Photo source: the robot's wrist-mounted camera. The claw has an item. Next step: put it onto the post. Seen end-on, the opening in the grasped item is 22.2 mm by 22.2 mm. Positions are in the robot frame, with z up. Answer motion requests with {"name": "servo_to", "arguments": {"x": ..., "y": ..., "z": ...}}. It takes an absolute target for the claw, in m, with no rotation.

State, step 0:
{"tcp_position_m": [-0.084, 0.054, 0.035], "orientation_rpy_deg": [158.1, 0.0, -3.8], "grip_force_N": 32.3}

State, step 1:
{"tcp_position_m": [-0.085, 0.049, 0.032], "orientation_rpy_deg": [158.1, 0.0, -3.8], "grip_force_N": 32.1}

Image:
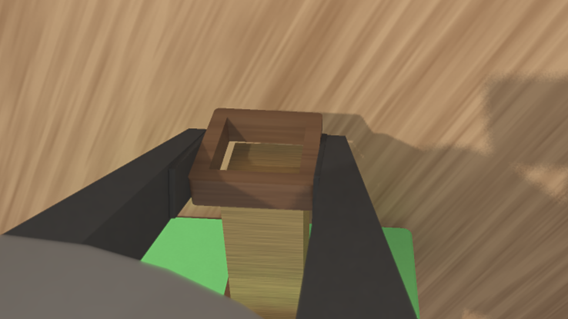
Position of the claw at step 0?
[-0.084, 0.054, 0.035]
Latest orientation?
[158.1, 0.0, -3.8]
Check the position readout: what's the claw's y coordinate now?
0.049 m
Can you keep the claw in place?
{"name": "servo_to", "arguments": {"x": -0.085, "y": 0.049, "z": 0.032}}
